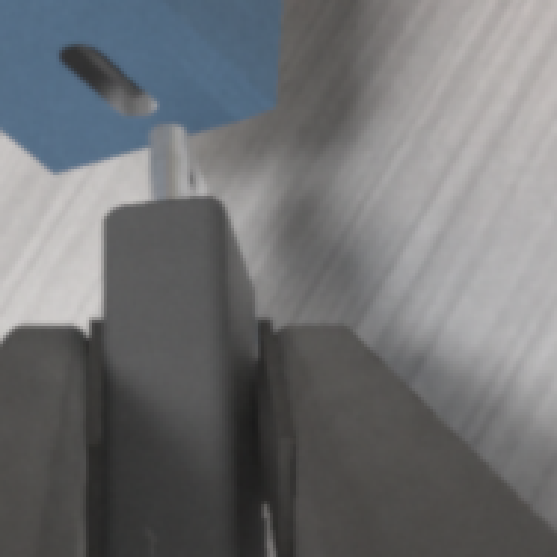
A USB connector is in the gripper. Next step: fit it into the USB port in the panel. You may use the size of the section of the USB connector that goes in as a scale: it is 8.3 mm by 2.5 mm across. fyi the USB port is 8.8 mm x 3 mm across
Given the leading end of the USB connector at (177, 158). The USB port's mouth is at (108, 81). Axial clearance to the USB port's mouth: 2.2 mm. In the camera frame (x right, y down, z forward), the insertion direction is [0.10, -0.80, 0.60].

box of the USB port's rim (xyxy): [58, 45, 156, 116]
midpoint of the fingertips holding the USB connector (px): (179, 380)
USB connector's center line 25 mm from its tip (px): (186, 513)
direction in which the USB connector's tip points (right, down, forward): [0.00, -0.76, 0.65]
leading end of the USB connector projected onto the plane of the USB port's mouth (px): (180, 130)
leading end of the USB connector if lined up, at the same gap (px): (104, 109)
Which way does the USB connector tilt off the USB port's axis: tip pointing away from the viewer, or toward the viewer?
away
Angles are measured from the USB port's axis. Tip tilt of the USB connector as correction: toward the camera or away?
As correction, the tip should be tilted 4° toward the camera.
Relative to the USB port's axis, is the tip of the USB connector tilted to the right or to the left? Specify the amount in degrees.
left, 6 degrees
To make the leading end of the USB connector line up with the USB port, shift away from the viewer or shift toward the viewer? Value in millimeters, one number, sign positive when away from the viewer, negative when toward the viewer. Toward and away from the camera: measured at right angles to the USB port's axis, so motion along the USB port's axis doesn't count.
-4.9
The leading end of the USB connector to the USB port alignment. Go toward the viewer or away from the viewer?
toward
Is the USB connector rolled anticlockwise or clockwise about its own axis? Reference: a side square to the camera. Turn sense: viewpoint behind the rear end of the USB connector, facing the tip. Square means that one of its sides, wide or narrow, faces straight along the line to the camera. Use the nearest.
anticlockwise
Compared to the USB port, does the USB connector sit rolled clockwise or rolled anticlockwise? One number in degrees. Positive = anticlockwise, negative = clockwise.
-22
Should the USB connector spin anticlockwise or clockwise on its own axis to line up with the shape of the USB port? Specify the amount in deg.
anticlockwise, 22 degrees
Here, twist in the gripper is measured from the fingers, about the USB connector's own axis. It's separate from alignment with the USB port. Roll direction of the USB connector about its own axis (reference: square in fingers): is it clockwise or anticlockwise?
anticlockwise
